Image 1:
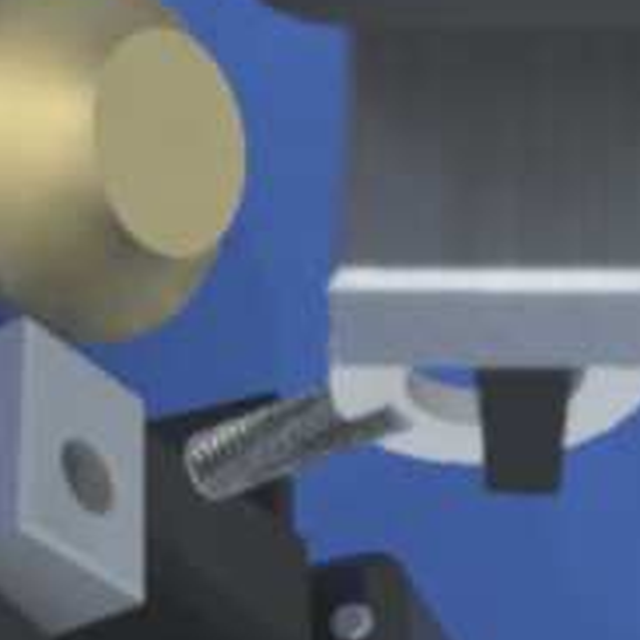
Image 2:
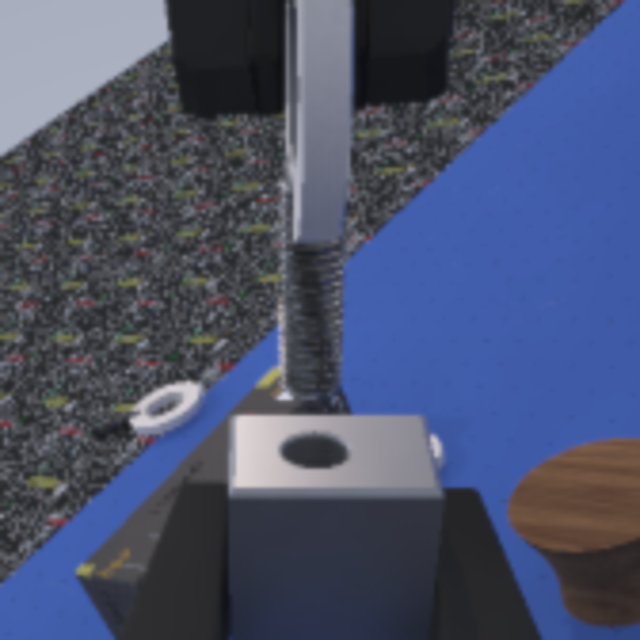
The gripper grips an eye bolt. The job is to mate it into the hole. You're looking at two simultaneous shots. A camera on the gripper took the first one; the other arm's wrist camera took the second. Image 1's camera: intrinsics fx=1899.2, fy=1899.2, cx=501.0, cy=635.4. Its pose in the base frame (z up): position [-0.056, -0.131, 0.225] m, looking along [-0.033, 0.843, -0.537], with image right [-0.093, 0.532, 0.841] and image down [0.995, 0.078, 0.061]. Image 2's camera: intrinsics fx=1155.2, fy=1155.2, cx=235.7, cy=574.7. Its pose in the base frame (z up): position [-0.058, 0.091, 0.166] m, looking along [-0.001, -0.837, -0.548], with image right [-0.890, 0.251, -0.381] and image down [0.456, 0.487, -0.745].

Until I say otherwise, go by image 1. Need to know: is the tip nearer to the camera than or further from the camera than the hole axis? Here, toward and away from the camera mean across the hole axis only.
Further
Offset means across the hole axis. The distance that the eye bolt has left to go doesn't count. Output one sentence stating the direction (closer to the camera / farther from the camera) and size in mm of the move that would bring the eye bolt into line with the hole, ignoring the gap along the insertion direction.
Move it 2.4 mm closer to the camera.
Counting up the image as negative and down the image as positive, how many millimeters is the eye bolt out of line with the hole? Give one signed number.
+3.1 mm
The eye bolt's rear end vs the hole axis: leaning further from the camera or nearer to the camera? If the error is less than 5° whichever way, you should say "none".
none
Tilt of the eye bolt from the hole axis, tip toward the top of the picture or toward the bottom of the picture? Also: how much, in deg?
1° up
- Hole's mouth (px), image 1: x=91, y=474
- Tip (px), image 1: x=204, y=467
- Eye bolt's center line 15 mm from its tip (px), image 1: x=352, y=412
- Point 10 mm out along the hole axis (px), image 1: x=184, y=436
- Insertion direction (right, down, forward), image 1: [-0.87, 0.29, 0.40]
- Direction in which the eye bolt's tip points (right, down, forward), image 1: [-0.88, 0.27, 0.39]
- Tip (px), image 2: x=310, y=385
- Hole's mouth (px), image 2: x=315, y=449
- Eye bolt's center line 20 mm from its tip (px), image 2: x=313, y=175
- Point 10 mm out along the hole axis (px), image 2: x=318, y=361
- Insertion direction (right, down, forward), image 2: [0.01, 0.80, 0.60]
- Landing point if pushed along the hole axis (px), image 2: x=308, y=468
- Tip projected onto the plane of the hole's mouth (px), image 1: x=119, y=501
